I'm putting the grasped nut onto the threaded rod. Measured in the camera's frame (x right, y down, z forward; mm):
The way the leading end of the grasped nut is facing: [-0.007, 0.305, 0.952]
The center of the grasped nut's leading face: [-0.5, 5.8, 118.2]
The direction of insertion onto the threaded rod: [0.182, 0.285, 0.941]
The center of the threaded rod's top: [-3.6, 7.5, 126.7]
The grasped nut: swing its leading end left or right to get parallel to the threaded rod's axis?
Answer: right

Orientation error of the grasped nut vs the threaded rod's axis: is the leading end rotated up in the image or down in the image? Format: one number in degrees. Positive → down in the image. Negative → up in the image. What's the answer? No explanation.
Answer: +1

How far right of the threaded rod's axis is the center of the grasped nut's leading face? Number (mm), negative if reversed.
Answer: +5

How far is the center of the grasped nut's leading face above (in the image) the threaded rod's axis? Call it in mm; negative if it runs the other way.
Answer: -1
